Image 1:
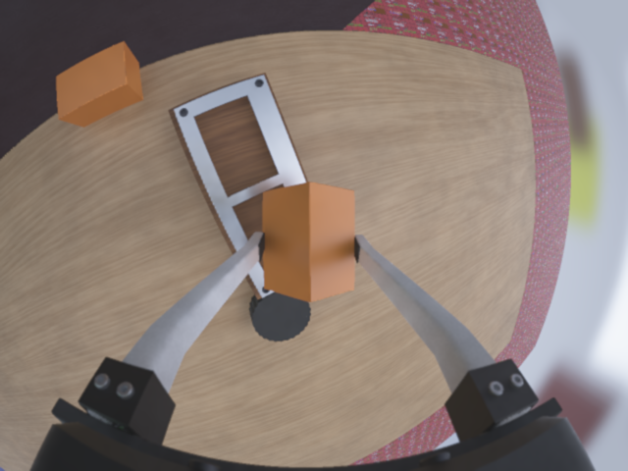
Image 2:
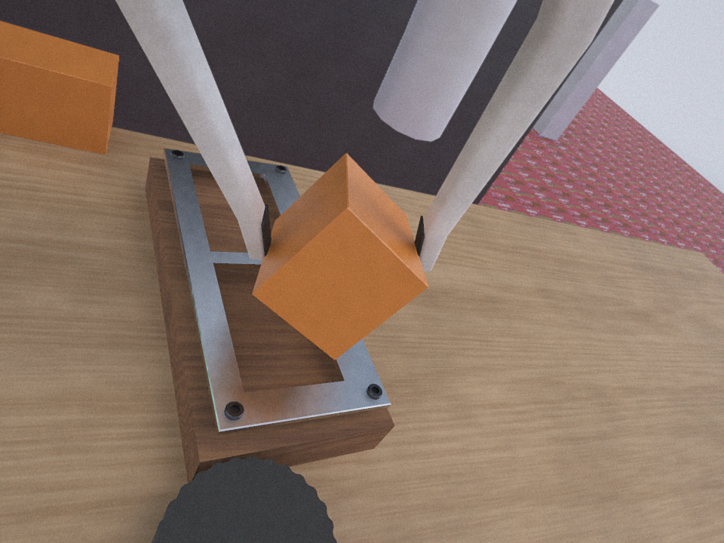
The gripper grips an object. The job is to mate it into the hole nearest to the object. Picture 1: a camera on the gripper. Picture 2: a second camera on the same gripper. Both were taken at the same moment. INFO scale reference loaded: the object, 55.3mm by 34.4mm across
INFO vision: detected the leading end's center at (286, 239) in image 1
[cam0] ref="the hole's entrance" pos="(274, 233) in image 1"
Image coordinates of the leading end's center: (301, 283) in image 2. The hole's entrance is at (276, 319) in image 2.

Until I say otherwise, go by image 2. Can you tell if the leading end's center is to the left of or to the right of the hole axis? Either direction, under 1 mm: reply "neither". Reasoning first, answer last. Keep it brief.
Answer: Leading end at (301, 283), hole at (276, 319)
Gap along the axis ≈ 21.0 mm
Pushed straight in, it lands at (283, 320)
Its miss has a component of 6.8 px to the right
Scale that way ≈ 2.64 px/mm
Offset = 6.8 / 2.64 = 2.6 mm
=> Right
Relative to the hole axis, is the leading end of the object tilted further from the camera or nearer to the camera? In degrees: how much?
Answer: Nearer, 16 degrees
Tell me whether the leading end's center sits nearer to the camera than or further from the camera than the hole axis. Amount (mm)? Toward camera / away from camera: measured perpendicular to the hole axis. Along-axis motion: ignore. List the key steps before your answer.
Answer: Image 2: leading end at (301, 283), hole at (276, 319)
Image 1: leading end at (286, 239), hole at (274, 233)
Let g be the gap along the axis, d the offset away from image 2's camera, and s the offset to the right in image 2
s ≈ 2.6 mm
In image 2 it looks 15.1 mm out along the axis: 0.68 g + 0.73 d - 0.01 s = 15.1
In image 1 it looks 7.8 mm out along the axis: 0.31 g - 0.59 d + 0.75 s = 7.8
Solving: g = 21.0 mm, d = 1.1 mm
=> Further, 1.1 mm
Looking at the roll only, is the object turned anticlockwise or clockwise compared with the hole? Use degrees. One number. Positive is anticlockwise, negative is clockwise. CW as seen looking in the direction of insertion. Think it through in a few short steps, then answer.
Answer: Across its leading end, its midline runs from (264, 252) to (335, 312)
Matched to the hole, that would run from (265, 267) to (331, 297)
So it's rolled about 29° clockwise
=> -29
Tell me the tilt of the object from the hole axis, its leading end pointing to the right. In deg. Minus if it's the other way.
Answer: -21
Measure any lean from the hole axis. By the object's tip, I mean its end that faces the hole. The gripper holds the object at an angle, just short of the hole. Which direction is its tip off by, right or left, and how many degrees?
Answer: Left, 21 degrees
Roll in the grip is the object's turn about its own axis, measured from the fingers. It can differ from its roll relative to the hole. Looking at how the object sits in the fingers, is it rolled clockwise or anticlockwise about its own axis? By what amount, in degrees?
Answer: Anticlockwise, 2 degrees
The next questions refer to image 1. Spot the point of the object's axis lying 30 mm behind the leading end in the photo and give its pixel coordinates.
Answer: (321, 240)
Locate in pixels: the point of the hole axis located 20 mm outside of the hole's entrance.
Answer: (281, 240)
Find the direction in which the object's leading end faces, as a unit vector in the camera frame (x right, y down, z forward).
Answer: [-0.70, -0.02, 0.71]
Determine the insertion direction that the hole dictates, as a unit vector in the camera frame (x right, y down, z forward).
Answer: [-0.36, -0.26, 0.90]
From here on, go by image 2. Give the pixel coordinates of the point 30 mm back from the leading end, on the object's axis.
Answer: (363, 229)
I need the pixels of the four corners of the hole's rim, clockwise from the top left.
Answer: (213, 262), (300, 265), (344, 380), (244, 392)
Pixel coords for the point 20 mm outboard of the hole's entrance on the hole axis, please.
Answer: (292, 284)
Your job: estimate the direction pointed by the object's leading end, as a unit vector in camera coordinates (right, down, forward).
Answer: [-0.73, 0.61, 0.31]
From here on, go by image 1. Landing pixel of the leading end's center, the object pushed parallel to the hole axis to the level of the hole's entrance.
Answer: (278, 232)
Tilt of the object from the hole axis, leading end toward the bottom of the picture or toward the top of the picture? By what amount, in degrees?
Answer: Down, 10 degrees
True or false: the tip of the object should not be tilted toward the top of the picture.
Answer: False
